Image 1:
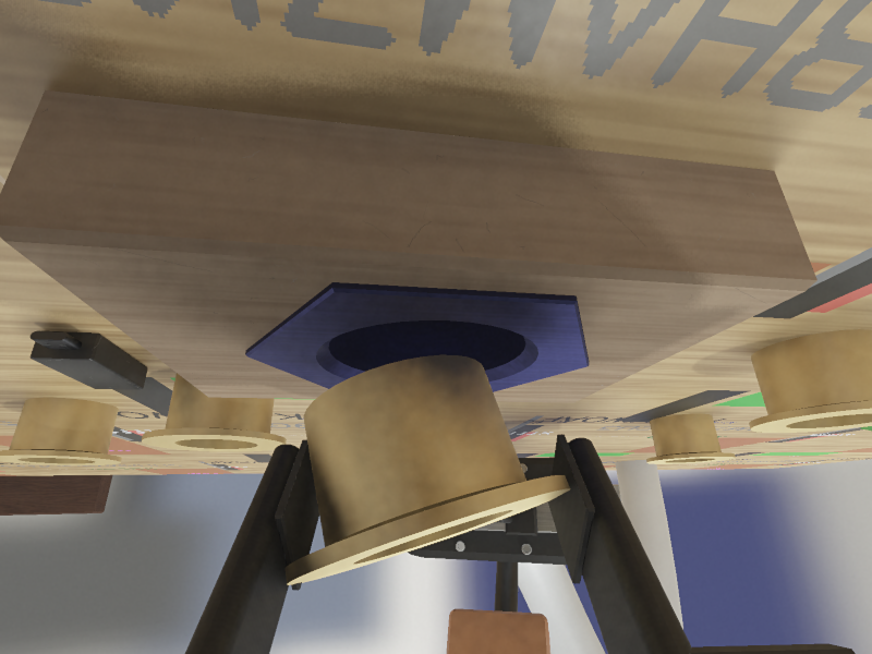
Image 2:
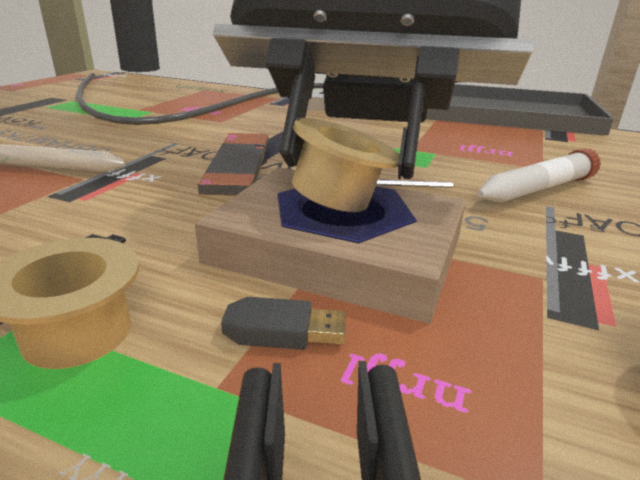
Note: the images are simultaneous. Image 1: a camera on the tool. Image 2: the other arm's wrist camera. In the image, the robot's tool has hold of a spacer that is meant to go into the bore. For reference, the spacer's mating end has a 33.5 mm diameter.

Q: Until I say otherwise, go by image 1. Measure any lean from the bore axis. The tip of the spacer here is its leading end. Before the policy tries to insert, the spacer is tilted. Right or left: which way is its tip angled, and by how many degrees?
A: Left, 15.4 degrees
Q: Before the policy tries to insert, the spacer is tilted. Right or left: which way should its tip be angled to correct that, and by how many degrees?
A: Right, 15.4 degrees
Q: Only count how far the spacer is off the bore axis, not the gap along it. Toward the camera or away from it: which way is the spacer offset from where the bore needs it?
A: Away
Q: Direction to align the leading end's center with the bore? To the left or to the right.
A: right
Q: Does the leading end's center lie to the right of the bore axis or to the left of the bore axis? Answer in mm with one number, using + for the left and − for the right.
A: 6
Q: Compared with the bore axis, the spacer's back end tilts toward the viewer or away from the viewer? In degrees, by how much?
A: 6.5° toward
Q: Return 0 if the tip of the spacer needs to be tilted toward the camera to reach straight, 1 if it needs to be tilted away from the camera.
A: 0
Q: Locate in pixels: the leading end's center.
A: (397, 399)
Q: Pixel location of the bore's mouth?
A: (427, 362)
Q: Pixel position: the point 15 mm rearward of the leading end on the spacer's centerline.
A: (420, 481)
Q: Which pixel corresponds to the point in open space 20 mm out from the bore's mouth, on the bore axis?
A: (429, 477)
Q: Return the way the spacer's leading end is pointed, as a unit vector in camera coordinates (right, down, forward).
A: [-0.29, -0.84, 0.46]
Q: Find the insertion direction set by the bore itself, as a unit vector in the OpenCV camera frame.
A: [-0.02, -0.92, 0.38]
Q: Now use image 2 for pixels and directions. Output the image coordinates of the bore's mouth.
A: (343, 205)
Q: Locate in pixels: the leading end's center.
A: (330, 192)
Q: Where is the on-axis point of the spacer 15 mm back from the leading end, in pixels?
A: (341, 159)
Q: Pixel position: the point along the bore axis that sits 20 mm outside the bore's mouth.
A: (346, 160)
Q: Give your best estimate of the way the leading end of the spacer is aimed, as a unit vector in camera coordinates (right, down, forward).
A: [-0.31, 0.85, 0.43]
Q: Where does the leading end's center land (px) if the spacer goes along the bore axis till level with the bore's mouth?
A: (329, 206)
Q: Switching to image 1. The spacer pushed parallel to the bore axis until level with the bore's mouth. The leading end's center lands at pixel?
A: (397, 366)
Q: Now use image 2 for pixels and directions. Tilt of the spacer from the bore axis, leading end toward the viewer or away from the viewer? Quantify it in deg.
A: 2.9° toward
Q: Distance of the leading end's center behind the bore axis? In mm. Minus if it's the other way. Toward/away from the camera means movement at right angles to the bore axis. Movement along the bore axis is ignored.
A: -1
